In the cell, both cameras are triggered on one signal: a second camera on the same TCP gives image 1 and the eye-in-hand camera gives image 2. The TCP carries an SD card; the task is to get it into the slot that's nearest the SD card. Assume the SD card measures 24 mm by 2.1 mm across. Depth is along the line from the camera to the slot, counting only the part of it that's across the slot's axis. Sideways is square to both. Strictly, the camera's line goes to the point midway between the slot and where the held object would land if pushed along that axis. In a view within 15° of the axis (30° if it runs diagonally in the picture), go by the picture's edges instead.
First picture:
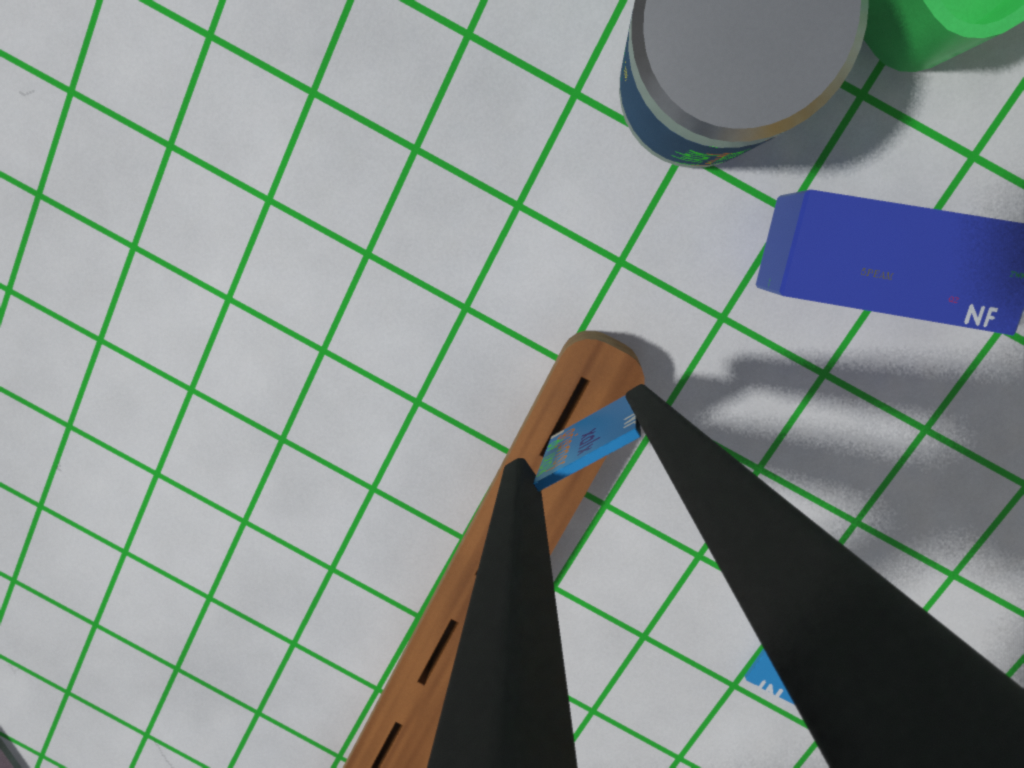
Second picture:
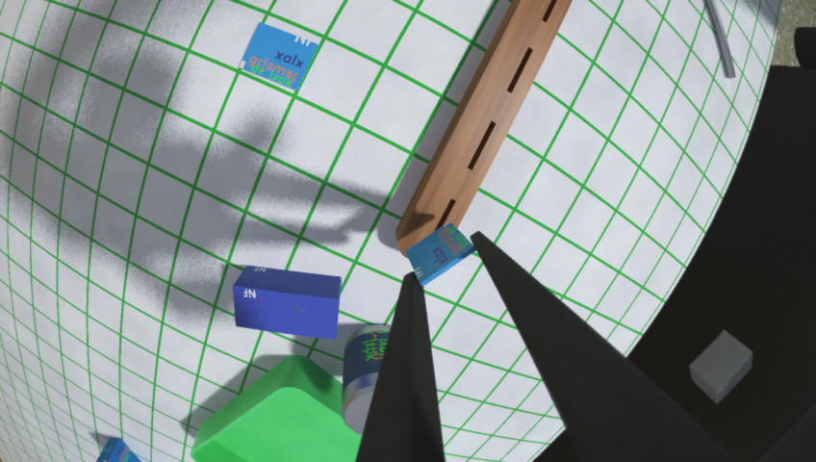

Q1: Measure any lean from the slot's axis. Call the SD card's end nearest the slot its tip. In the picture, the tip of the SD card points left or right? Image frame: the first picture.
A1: right

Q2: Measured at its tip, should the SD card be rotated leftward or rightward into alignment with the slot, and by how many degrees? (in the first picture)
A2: Leftward, 4°

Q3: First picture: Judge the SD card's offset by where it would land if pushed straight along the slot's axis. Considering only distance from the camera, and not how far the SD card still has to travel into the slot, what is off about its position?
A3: It is too close to the camera

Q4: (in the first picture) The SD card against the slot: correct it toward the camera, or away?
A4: away

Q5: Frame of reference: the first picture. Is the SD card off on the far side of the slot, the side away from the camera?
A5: No

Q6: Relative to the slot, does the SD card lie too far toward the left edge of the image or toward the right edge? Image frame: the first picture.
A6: It lies too far toward the right edge.

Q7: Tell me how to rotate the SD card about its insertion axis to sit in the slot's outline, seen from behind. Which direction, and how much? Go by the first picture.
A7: Counterclockwise, 31 degrees

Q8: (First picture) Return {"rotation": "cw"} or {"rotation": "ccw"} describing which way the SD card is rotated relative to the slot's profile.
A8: {"rotation": "cw"}
